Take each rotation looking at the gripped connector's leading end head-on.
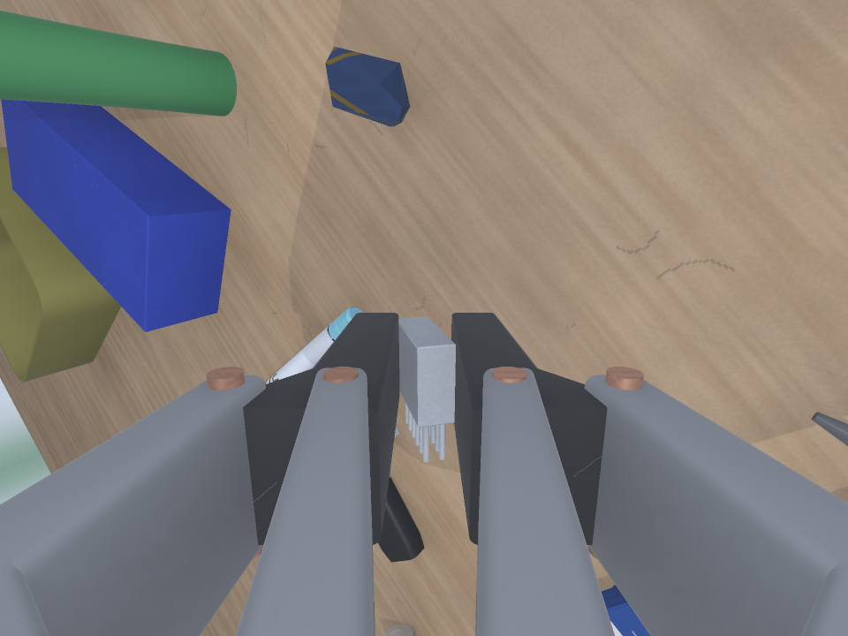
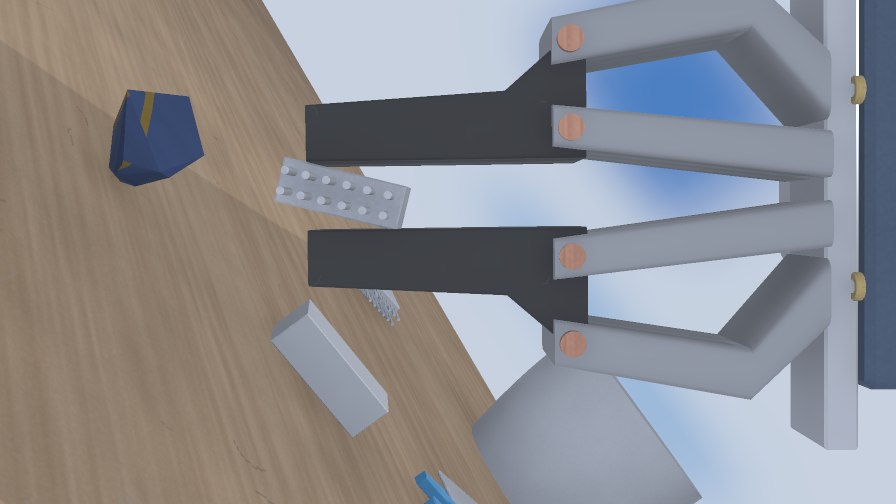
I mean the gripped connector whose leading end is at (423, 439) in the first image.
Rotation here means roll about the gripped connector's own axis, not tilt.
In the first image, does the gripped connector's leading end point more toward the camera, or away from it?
Away
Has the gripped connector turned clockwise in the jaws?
Yes
